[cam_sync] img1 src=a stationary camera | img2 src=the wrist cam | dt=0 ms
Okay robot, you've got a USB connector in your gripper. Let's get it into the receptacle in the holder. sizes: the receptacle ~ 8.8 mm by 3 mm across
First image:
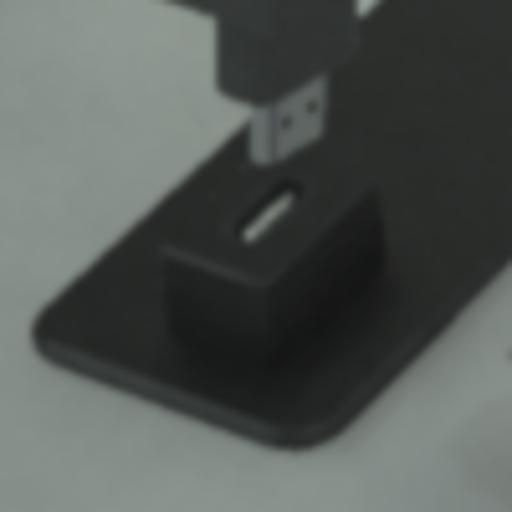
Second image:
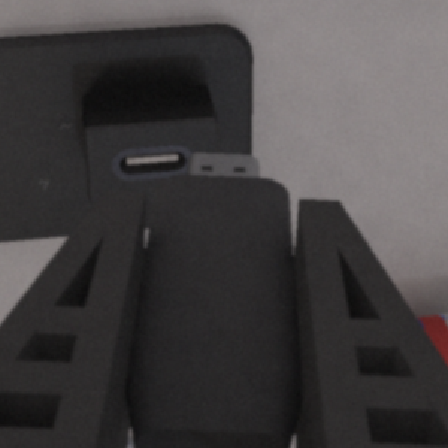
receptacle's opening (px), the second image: (153, 162)
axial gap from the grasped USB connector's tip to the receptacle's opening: 14.9 mm
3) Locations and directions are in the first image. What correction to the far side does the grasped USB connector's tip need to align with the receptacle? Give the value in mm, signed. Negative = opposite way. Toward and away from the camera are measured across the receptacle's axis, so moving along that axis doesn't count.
+11.1
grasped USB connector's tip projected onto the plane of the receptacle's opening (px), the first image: (303, 285)
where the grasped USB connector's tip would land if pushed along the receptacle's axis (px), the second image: (205, 99)
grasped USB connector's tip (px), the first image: (287, 145)
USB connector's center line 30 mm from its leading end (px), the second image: (215, 352)
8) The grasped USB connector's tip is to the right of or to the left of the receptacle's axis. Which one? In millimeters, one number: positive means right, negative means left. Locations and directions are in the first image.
+2.3
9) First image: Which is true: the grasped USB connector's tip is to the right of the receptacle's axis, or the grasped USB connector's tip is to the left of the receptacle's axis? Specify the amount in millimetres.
right, 2.3 mm
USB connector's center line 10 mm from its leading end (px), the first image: (287, 39)
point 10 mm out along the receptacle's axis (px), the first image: (257, 116)
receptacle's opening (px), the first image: (268, 208)
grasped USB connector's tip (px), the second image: (223, 162)
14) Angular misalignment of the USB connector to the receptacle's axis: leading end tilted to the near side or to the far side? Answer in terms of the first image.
near side
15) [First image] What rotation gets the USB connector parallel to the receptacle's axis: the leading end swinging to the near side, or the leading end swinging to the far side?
far side
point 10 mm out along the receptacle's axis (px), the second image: (160, 206)
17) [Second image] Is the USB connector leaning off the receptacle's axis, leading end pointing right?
yes
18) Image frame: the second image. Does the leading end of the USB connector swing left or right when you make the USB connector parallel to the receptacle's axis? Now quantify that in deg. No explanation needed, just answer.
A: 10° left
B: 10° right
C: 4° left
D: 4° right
A
